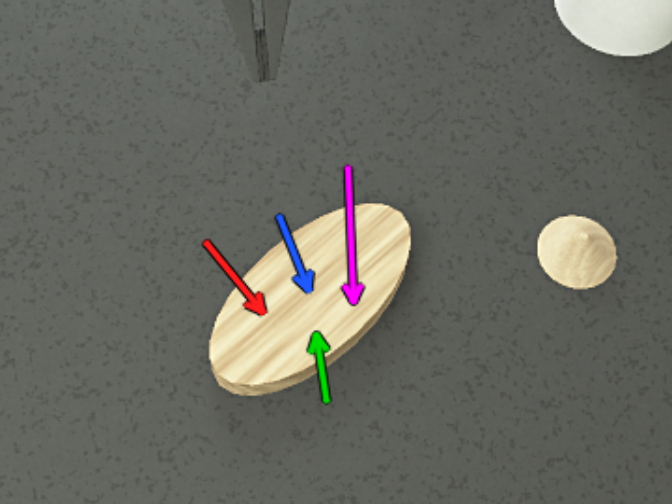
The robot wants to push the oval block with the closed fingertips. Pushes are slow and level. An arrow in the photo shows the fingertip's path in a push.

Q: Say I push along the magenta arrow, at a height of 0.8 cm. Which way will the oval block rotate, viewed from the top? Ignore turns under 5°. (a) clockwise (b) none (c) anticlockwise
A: a

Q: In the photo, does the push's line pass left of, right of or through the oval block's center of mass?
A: Right of it

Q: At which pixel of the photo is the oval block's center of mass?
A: (312, 297)

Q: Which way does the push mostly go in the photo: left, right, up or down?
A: down

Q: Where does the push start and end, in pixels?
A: From (348, 168) to (353, 301)
